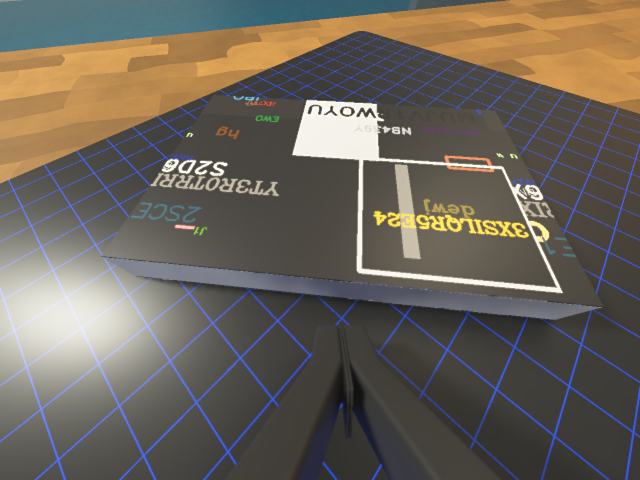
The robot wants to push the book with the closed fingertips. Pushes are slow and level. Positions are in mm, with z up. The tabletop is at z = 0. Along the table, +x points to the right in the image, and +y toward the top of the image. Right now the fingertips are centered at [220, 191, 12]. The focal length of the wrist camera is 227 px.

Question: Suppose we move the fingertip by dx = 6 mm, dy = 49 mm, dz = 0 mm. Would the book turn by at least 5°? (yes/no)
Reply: no

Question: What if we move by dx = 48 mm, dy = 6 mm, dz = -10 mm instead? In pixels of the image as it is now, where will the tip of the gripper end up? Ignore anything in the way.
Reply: [448, 332]
